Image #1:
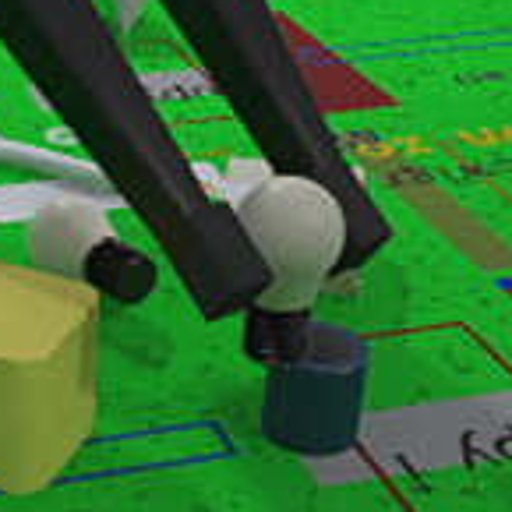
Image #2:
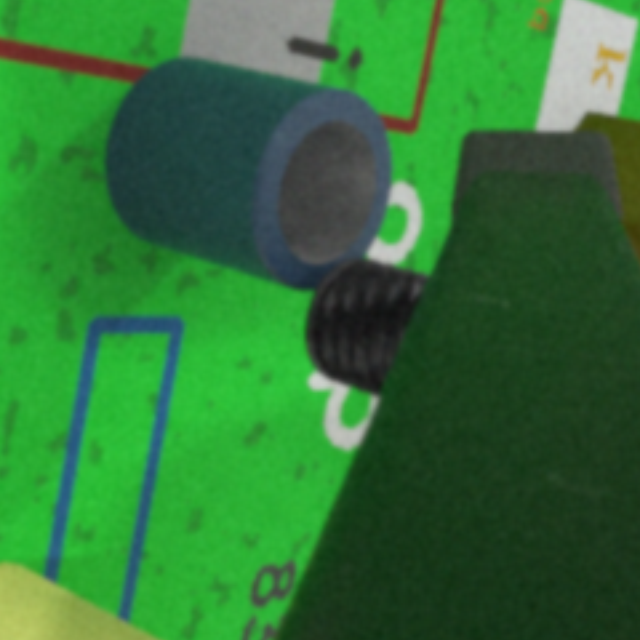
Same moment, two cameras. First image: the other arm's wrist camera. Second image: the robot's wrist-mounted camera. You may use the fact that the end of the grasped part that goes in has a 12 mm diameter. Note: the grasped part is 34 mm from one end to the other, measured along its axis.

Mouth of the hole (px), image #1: (319, 345)
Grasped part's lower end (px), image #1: (273, 352)
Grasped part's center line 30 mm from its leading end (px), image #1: (290, 204)
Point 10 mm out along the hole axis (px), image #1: (325, 299)
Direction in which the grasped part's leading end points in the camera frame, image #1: [0.00, 0.89, 0.46]
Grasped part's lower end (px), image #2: (346, 318)
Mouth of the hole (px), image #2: (329, 192)
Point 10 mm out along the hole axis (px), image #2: (416, 216)
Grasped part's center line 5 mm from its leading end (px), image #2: (387, 330)
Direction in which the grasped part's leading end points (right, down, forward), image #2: [-0.80, -0.22, 0.56]
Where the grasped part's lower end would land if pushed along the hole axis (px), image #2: (328, 312)
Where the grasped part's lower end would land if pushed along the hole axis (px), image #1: (271, 362)
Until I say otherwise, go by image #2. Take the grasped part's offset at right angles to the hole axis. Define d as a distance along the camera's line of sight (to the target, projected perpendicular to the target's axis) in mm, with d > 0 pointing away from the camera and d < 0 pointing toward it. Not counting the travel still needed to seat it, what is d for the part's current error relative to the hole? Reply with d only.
4.8
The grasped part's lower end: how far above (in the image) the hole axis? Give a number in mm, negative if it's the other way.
-10.5
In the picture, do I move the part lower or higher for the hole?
Move it higher in the picture.
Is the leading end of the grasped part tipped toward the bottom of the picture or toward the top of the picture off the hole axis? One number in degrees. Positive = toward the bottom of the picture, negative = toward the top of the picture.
+1
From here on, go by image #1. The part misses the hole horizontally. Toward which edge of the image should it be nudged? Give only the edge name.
right
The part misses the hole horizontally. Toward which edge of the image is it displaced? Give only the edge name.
left
